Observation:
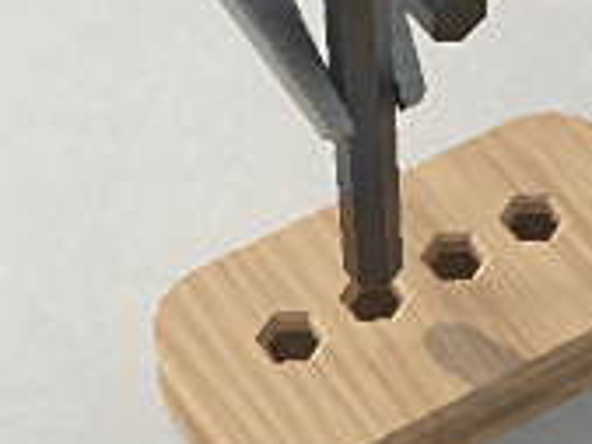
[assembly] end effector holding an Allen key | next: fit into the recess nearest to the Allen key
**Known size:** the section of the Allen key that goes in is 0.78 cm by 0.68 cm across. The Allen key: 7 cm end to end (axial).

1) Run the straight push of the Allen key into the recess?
Yes. It's lined up and straight, so slide it straight in.

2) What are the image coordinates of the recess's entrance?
(375, 296)

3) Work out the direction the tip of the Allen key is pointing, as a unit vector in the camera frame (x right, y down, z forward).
[0.00, 0.70, 0.72]

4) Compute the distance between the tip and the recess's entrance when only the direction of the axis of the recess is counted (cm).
0.5 cm

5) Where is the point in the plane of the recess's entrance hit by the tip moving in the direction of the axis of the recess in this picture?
(375, 296)

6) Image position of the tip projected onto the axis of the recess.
(373, 270)
